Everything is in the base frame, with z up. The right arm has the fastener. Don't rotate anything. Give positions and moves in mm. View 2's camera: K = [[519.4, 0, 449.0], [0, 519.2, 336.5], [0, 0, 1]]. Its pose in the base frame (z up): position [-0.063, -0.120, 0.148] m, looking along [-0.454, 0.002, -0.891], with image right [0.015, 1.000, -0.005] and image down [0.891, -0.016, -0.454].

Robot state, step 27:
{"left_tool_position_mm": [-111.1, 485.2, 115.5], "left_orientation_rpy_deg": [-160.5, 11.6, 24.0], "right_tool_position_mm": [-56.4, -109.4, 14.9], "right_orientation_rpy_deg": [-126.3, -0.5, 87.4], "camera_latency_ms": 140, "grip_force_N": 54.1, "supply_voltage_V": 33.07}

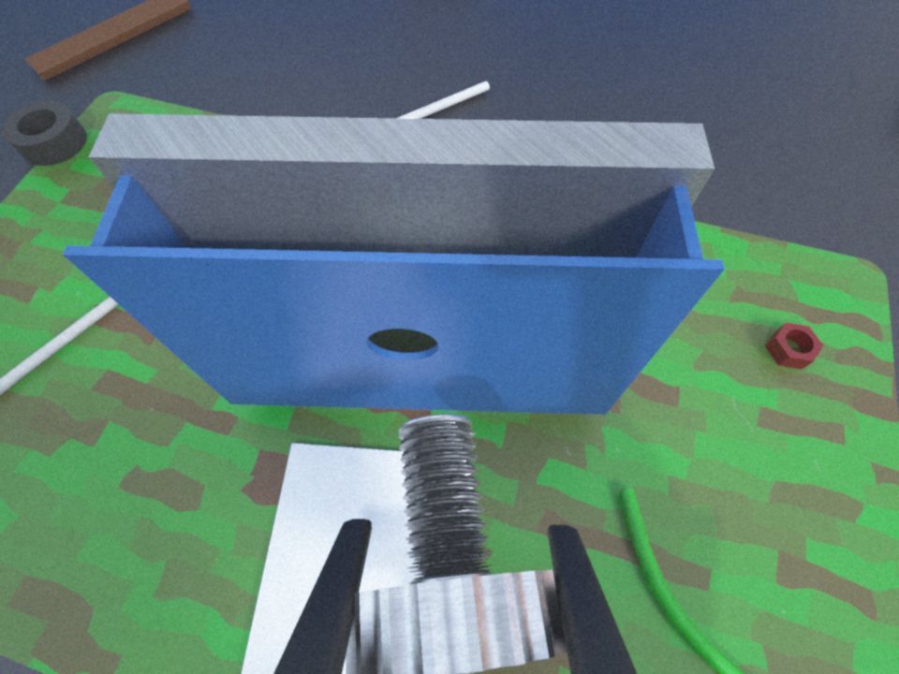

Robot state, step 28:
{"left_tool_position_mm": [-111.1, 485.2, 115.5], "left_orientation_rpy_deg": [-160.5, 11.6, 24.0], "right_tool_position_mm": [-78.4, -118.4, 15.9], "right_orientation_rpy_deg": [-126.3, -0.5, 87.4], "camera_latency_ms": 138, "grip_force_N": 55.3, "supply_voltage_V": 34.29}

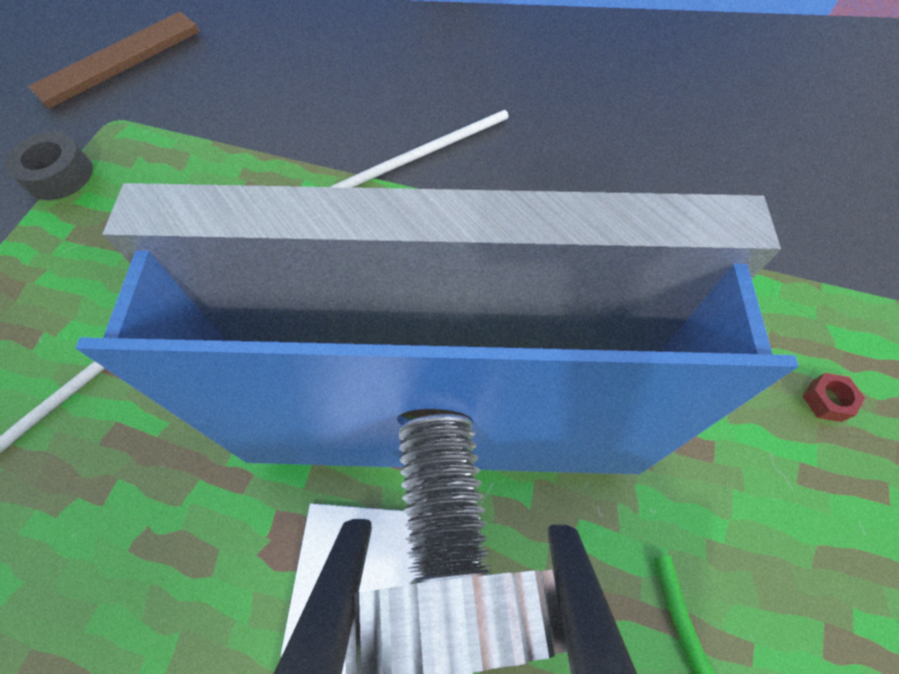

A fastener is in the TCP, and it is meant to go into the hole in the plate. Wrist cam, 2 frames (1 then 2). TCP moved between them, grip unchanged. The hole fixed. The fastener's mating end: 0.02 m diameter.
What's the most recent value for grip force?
55.3 N
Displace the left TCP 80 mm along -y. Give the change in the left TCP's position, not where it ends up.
[0.0, -80.0, 0.0]
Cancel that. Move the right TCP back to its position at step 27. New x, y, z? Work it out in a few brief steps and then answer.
Now at [-78.4, -118.4, 15.9]
Move by [22.0, 9.0, -1.0]
x: -78.4 + 22.0 = -56.4
y: -118.4 + 9.0 = -109.4
z: 15.9 - 1.0 = 14.9
=> [-56.4, -109.4, 14.9]
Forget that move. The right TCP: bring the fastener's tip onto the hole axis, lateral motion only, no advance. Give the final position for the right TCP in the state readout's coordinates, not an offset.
[-78.4, -118.6, 15.1]
